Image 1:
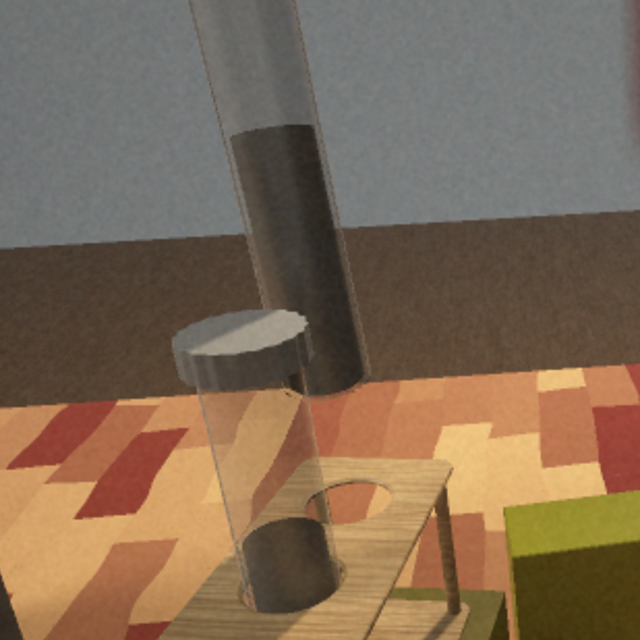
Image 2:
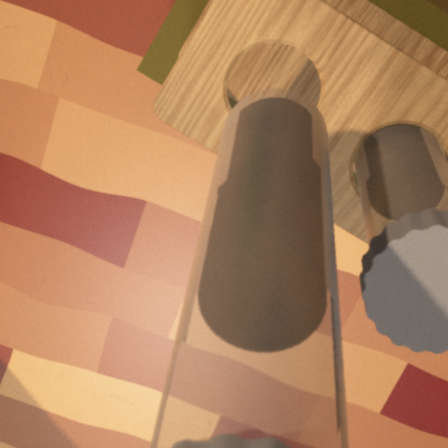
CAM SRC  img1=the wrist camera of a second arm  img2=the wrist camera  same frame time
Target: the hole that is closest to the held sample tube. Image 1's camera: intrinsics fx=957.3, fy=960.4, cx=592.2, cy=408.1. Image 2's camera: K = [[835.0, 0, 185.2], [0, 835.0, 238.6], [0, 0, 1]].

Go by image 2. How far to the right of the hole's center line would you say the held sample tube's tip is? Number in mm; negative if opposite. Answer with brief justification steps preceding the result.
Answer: Leading end at x=274, y=137, hole at x=273, y=90
Gap along the axis ≈ 41.7 mm
Pushed straight in, it lands at x=278, y=90
Its miss has a component of 4.6 px to the right
Scale that way ≈ 3.4 px/mm
Offset = 4.6 / 3.4 = 1.4 mm
Answer: 1.4
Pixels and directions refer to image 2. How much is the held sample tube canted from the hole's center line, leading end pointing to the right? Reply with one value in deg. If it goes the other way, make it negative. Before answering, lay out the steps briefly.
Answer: Leading end at x=274, y=137
50 mm back along its center line: x=267, y=230
If it were straight, that would be at x=268, y=220
The difference has a component of 0.7 px to the left
At about 5.06 px/mm, that's 0.7 / 5.06 = 0.1 mm
Its back end leans asin(0.1 / 50) = 0° that way
Answer: 0
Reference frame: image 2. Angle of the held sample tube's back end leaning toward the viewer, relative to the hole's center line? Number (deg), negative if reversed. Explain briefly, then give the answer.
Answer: If it were straight, the held sample tube would be seen about 19° from end-on
It's seen about 22° from end-on
Its back end leans 22 - 19 = 3° away from the viewer, so its leading end points toward the viewer
Answer: -3
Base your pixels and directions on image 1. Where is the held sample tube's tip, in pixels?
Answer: x=328, y=384
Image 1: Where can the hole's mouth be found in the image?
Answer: x=348, y=499
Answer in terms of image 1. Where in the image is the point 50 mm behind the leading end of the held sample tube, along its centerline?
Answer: x=292, y=224
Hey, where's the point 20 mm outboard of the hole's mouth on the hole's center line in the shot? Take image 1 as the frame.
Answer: x=338, y=445
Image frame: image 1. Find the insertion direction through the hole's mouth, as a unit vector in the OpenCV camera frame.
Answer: [0.04, 0.90, 0.43]
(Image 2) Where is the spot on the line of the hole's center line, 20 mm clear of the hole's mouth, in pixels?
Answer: x=271, y=110
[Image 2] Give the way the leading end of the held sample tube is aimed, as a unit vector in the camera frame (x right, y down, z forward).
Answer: [0.12, -0.48, 0.87]
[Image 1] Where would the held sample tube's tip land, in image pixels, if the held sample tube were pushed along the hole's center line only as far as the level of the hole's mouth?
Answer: x=348, y=501
